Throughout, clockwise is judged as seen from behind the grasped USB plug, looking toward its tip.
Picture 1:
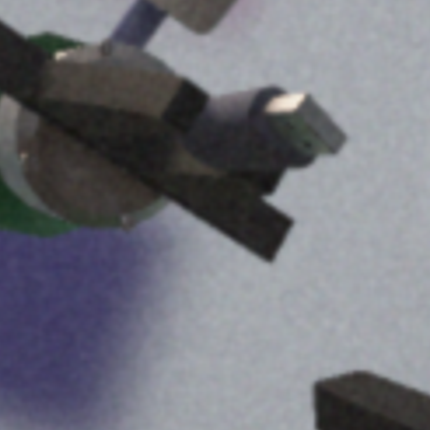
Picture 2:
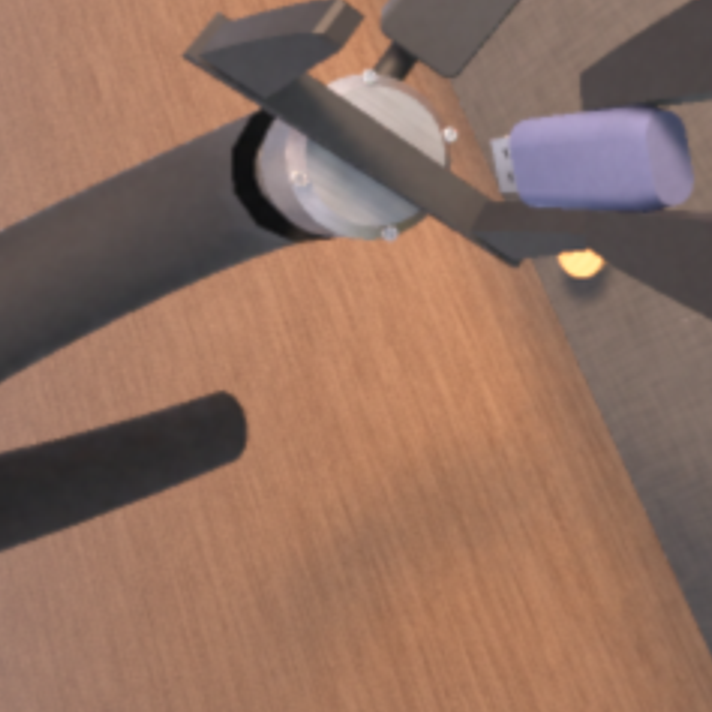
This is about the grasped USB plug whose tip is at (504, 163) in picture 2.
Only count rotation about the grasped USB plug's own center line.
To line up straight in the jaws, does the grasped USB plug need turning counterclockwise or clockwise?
clockwise

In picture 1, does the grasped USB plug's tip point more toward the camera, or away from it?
toward

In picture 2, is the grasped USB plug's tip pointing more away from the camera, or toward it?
away
